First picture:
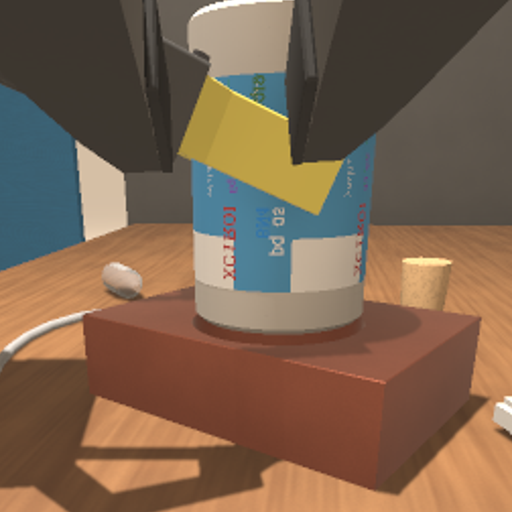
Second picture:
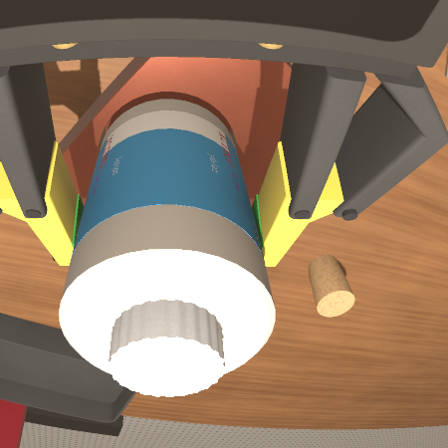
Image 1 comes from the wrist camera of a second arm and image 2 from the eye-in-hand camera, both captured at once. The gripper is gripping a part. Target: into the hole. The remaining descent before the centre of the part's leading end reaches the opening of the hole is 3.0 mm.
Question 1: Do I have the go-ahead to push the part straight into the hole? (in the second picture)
Yes. It's lined up and straight, so guide it straight in.

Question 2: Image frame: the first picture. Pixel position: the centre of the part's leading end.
(278, 312)

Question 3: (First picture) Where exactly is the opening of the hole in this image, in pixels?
(277, 320)

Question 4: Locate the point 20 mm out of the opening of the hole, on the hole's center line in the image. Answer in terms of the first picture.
(278, 268)

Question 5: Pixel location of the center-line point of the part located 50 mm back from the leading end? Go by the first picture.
(281, 175)

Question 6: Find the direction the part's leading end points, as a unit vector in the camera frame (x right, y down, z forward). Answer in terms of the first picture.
[0.01, 0.93, 0.36]

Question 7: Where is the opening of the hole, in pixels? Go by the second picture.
(167, 156)

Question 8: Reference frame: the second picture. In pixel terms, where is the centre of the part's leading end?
(167, 160)

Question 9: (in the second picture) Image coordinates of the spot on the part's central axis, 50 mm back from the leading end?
(167, 227)

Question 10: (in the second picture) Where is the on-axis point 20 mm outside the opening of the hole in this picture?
(167, 179)

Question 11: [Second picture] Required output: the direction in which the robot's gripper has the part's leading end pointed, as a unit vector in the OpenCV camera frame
[0.02, -0.69, 0.72]

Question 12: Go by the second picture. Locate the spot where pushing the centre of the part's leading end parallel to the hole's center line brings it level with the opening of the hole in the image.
(167, 157)

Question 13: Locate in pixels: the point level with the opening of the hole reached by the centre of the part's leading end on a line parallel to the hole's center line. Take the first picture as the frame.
(277, 320)

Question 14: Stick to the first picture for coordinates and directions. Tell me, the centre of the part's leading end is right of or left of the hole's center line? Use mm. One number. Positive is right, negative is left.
0
